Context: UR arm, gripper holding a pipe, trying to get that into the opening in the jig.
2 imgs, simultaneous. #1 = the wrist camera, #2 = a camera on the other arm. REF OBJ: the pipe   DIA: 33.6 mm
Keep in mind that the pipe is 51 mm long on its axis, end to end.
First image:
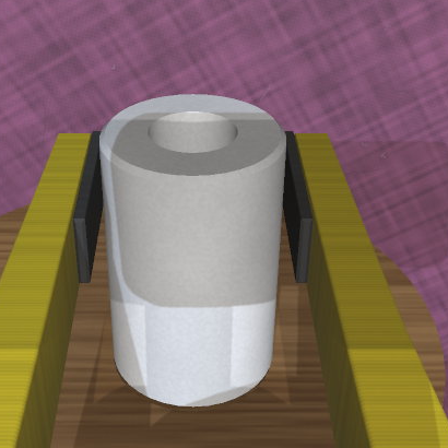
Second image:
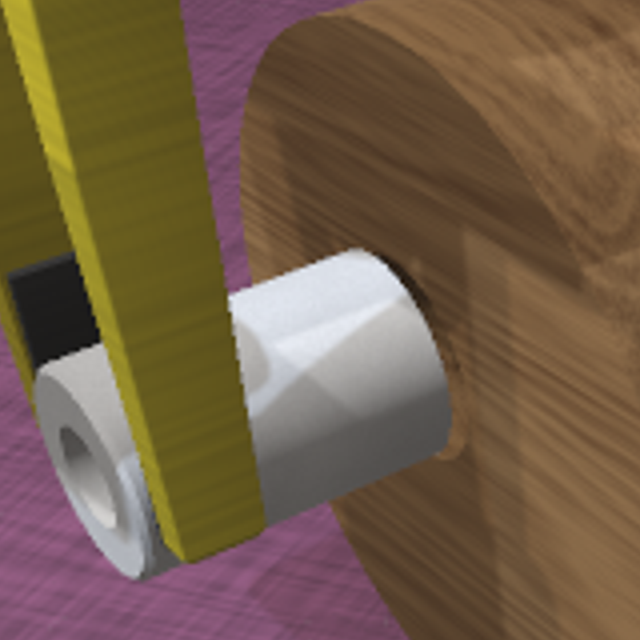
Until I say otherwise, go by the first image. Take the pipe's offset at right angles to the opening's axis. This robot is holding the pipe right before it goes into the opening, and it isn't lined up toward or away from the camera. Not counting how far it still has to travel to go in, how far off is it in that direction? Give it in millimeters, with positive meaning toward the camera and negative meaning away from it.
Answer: +2 mm
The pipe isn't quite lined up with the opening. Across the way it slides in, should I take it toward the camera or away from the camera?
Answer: away
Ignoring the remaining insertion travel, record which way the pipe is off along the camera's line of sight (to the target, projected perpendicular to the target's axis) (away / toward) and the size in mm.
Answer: Toward, 2 mm
